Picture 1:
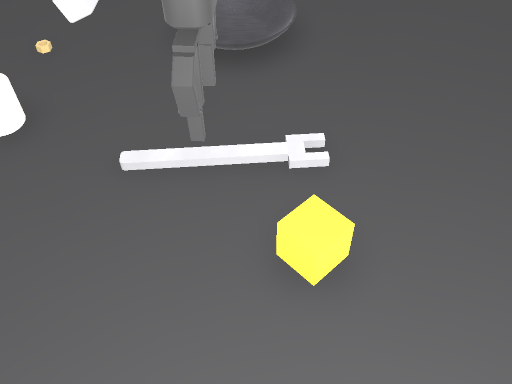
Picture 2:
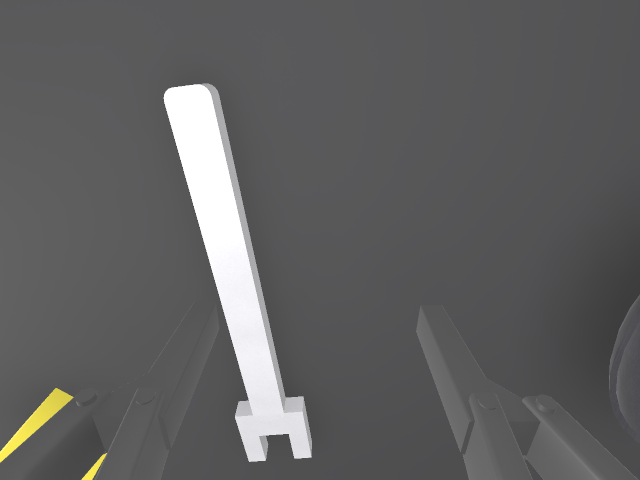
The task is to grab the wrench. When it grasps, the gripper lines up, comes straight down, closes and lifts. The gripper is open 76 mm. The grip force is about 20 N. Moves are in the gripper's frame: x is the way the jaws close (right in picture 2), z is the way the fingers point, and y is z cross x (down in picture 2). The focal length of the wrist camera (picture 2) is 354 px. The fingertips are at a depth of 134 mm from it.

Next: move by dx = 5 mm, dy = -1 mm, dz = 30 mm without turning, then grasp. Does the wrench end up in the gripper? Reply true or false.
false

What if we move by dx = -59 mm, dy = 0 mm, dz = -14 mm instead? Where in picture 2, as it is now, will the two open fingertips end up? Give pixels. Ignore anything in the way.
(37, 337) and (258, 341)

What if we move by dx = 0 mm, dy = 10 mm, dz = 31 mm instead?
(237, 291) and (399, 294)

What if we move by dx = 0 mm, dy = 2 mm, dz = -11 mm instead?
(210, 339) and (424, 342)

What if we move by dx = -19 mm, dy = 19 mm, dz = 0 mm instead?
(174, 352) and (364, 355)

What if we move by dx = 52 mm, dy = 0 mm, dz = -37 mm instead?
(364, 400) and (631, 404)

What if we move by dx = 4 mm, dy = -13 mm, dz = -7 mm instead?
(218, 299) and (438, 302)

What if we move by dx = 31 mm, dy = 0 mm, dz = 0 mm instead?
(298, 317) and (499, 320)
